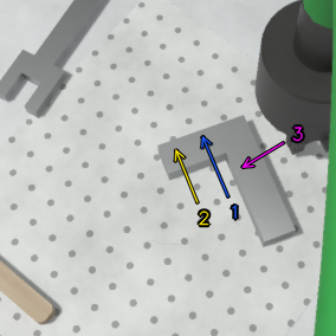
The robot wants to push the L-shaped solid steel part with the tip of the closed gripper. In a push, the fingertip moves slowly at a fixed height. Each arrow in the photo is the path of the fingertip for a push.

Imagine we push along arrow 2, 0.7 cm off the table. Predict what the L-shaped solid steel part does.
It slides, and turns clockwise by about 20° (seen from above).

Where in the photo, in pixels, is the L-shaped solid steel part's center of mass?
[233, 171]

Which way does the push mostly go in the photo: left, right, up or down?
up

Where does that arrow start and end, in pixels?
From [197, 202] to [176, 150]
